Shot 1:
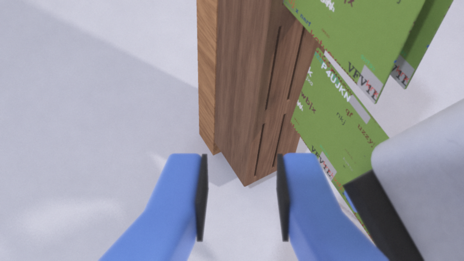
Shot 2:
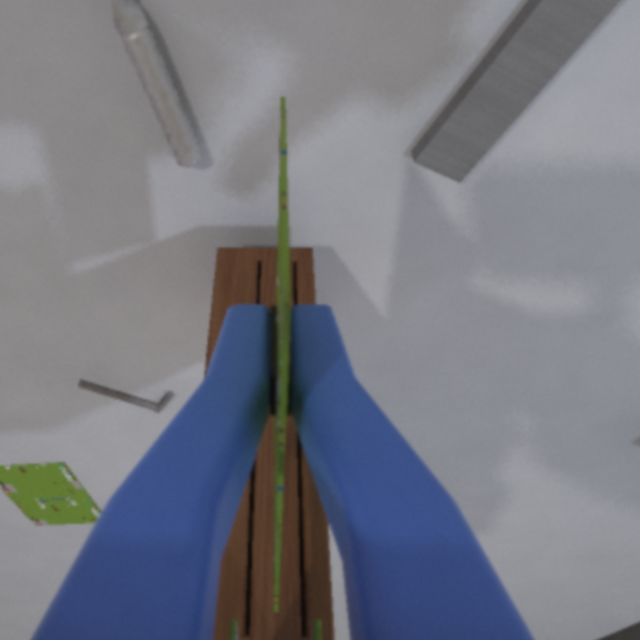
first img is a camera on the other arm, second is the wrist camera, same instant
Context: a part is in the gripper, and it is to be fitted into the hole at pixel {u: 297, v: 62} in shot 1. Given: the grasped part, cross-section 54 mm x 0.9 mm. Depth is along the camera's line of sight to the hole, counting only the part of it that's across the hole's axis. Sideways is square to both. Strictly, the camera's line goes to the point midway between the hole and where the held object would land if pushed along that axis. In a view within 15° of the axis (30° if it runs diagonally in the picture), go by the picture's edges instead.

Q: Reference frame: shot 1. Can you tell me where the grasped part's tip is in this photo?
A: [302, 88]
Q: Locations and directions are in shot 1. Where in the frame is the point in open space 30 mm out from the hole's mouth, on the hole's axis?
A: [338, 111]
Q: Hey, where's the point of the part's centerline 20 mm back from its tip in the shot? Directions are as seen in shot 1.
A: [329, 125]
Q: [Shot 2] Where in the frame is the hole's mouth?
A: [251, 514]
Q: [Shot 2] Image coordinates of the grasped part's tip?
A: [276, 490]
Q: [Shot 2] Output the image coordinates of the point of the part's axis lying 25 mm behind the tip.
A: [277, 427]
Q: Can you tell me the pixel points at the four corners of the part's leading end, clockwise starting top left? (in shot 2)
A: [274, 403], [277, 403], [278, 605], [273, 605]
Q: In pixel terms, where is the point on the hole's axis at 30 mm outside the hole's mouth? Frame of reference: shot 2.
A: [247, 454]
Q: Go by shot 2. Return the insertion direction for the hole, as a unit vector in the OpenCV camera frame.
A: [0.01, 0.70, 0.71]
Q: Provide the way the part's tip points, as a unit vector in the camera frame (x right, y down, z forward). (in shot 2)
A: [0.00, 0.76, 0.65]
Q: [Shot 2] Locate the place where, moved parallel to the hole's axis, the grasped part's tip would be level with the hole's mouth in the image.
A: [275, 514]
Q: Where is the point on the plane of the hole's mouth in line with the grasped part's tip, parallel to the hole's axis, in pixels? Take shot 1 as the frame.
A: [285, 67]
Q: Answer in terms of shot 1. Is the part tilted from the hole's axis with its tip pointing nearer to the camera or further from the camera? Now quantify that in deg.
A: 3.5° nearer
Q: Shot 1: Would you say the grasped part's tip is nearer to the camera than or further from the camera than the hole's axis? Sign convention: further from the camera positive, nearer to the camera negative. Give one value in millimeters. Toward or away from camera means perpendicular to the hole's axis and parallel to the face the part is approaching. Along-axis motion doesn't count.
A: -3
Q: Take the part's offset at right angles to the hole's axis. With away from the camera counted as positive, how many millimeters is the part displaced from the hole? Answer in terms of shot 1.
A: -3 mm
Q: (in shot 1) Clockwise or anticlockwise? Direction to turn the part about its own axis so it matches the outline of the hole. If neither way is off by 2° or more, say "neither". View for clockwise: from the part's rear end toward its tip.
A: neither
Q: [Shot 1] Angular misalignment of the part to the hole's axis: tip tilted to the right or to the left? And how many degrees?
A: 3.0° right
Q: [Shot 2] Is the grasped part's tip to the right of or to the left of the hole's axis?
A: right
